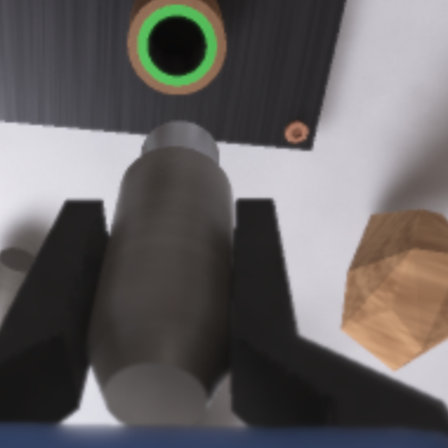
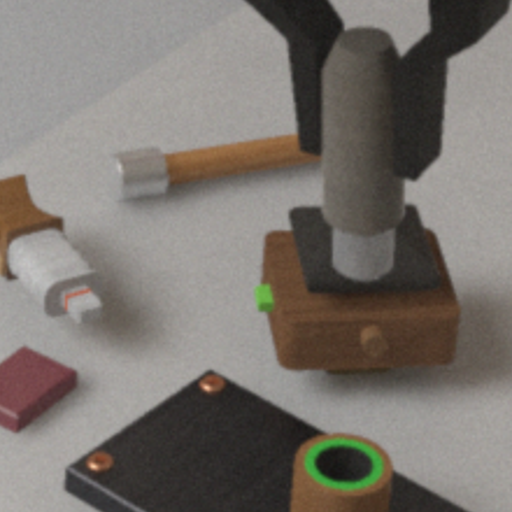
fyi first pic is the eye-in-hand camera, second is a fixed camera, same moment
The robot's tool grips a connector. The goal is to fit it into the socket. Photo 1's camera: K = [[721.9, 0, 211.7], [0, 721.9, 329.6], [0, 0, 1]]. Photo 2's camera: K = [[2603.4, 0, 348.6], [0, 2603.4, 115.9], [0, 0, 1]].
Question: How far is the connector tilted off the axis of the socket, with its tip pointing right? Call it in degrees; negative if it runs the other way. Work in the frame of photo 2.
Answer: 4
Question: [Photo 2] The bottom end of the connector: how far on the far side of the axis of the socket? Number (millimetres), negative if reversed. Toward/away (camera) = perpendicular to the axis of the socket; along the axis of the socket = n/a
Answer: 0
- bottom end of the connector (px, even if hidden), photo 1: (180, 152)
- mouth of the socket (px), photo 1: (177, 46)
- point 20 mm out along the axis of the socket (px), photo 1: (178, 80)
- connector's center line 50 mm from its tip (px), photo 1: (158, 374)
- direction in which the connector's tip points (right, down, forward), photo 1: [0.02, -0.66, 0.75]
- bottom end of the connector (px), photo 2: (363, 269)
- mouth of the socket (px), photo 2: (343, 464)
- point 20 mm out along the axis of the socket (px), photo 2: (351, 390)
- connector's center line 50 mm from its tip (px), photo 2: (364, 57)
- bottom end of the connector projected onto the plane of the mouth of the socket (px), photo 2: (343, 463)
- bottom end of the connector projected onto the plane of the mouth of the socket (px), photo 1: (176, 46)
